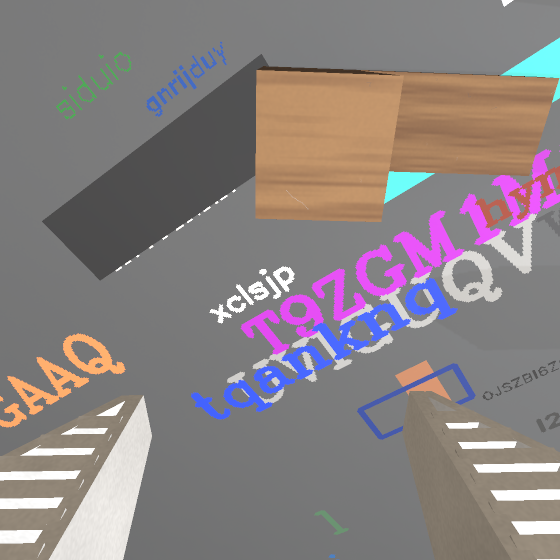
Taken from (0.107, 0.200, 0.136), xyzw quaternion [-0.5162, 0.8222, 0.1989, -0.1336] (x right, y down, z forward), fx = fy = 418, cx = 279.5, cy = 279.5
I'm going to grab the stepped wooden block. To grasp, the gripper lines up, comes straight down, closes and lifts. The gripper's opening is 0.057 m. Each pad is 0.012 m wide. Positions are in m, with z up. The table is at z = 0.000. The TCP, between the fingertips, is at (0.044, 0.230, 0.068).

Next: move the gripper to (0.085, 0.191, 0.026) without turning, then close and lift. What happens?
It's held firmly, and lifts cleanly.
